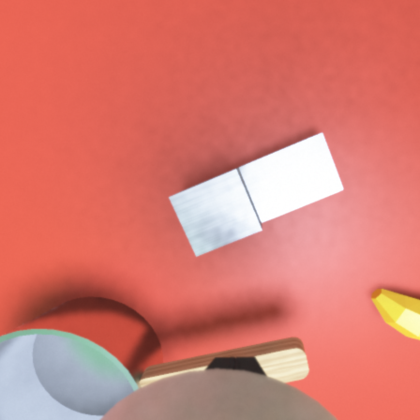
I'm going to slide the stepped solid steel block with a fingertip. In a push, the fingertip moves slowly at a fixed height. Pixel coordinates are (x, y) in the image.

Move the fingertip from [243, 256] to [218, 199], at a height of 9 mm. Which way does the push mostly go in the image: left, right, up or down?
up

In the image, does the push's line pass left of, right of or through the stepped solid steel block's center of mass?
Left of it

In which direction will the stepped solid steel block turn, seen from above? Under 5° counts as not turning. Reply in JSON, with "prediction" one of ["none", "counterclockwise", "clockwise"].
{"prediction": "clockwise"}
